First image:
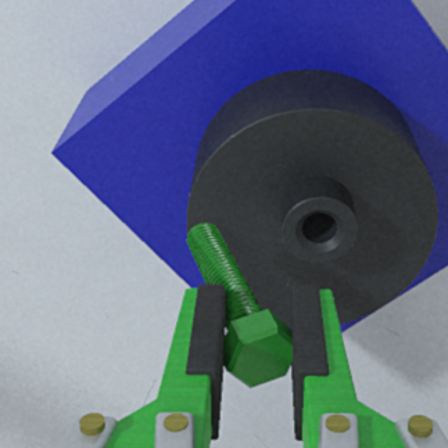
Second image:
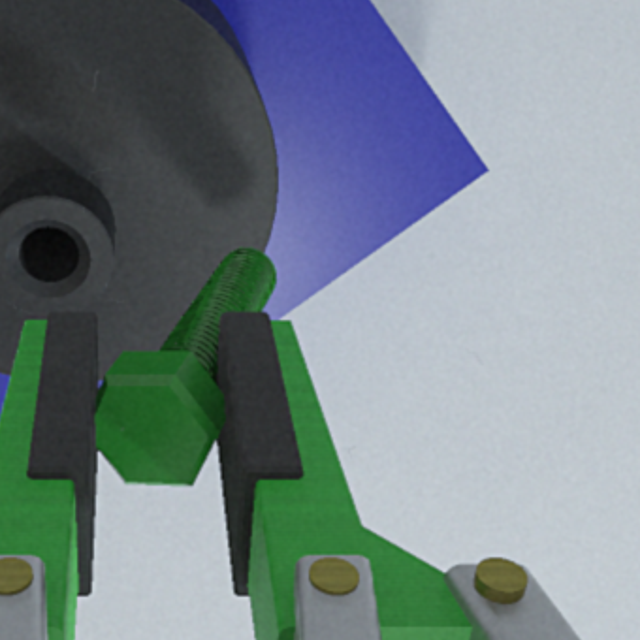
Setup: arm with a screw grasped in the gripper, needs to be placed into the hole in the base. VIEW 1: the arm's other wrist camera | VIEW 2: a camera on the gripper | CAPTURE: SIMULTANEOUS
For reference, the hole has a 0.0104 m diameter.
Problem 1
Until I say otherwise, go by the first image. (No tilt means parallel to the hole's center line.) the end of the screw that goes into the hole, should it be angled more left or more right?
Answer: right
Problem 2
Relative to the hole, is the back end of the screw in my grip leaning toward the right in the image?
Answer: Yes
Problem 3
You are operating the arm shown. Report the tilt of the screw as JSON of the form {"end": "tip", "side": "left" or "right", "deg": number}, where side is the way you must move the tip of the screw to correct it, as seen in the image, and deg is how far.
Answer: {"end": "tip", "side": "right", "deg": 18.5}
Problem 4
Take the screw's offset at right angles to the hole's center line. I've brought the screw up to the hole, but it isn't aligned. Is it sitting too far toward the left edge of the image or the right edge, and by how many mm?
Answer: The left edge, 33 mm
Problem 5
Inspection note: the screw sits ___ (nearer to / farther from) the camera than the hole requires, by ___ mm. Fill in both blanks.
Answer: Nearer to, 1 mm
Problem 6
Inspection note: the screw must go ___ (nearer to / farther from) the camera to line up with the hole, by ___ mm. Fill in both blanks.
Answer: Farther from, 1 mm
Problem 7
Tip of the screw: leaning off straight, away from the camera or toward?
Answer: Toward
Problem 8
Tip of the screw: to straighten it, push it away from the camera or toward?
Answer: Away
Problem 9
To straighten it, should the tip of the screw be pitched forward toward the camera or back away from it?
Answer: The tip should be pitched back away from the camera.
